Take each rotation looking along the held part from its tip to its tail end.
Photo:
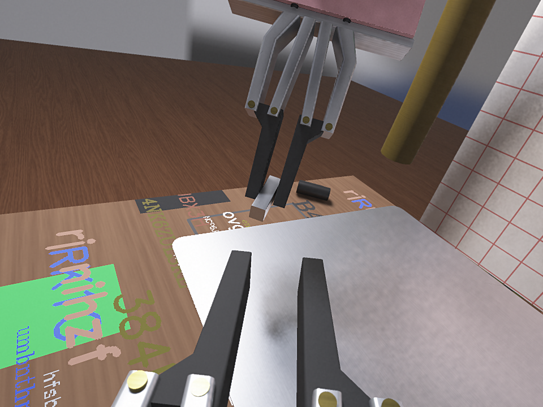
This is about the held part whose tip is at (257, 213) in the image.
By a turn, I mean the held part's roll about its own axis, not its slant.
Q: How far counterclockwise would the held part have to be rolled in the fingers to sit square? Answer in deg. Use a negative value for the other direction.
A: 0
